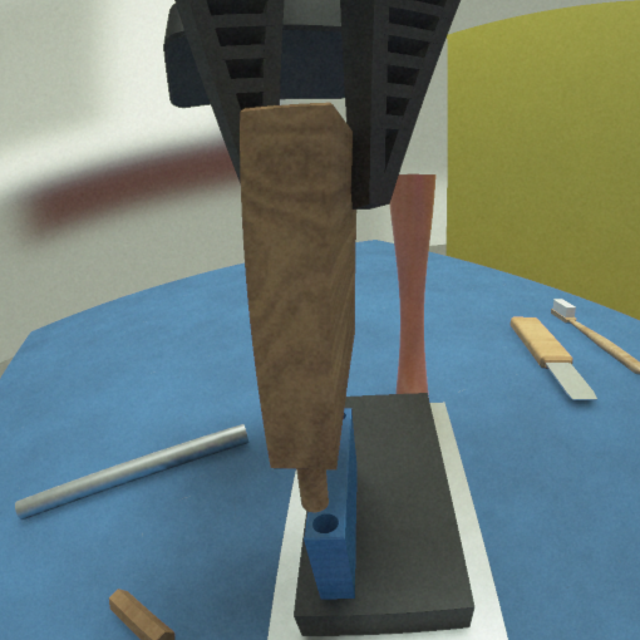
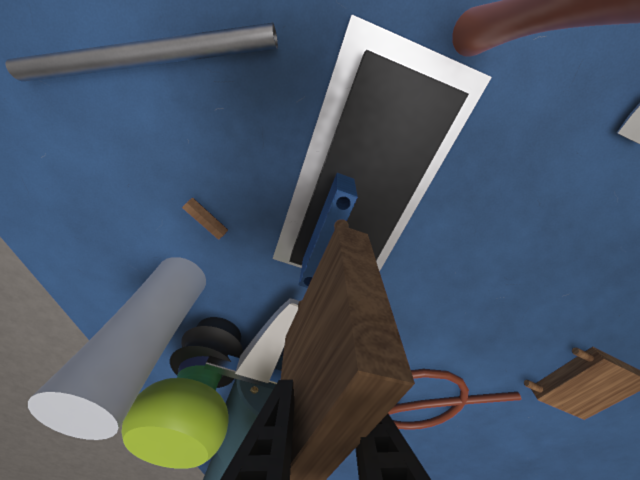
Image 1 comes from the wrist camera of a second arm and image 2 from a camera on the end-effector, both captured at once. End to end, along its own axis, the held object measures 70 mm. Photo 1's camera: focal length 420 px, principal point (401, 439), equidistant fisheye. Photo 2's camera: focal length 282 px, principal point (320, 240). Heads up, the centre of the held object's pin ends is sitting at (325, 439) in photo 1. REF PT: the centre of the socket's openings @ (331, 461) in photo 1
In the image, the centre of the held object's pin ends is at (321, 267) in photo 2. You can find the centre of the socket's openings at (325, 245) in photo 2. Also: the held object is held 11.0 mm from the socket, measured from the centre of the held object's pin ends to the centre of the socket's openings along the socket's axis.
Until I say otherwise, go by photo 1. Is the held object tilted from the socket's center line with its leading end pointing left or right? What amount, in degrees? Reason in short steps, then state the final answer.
Leading end at (325, 439)
50 mm back along its center line: (318, 229)
If it were straight, that would be at (302, 230)
The difference has a component of 16.5 px right
At about 5.17 px/mm, that's 16.5 / 5.17 = 3.2 mm
Its tail end leans asin(3.2 / 50) = 4° that way, so its leading end points left
=> left, 4 deg
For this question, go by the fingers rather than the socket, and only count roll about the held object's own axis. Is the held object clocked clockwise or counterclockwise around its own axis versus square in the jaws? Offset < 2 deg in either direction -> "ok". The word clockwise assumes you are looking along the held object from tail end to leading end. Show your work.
Across its leading end, its midline runs from (314, 439) to (336, 439)
Square in the fingers, that would run from (315, 441) to (336, 437)
So it's rolled about 22° clockwise
=> clockwise
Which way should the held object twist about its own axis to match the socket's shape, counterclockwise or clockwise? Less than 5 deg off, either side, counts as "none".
none
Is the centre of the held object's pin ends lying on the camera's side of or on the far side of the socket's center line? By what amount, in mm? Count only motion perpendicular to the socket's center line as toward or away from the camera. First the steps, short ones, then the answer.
Photo 1: leading end at (325, 439), socket at (331, 461)
Photo 2: leading end at (321, 267), socket at (325, 245)
Let g be the gap along the axis, d the offset away from photo 1's camera, and s the offset to the right in photo 1
s ≈ -0.6 mm
In photo 1 it looks 5.6 mm out along the axis: 0.78 g + 0.62 d = 5.6
In photo 2 it looks 9.7 mm out along the axis: 0.52 g - 0.85 d + 0.12 s = 9.7
Solving: g = 11.0 mm, d = -4.8 mm
=> camera's side, 4.8 mm
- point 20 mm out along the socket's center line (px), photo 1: (322, 397)
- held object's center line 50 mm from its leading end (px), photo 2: (323, 371)
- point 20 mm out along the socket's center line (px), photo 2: (323, 271)
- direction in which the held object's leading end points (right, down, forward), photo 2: [-0.01, -0.52, 0.86]
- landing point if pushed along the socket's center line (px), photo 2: (322, 254)
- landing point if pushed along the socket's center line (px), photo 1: (330, 473)
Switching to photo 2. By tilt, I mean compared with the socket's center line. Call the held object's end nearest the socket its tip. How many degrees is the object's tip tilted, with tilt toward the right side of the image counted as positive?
-4°
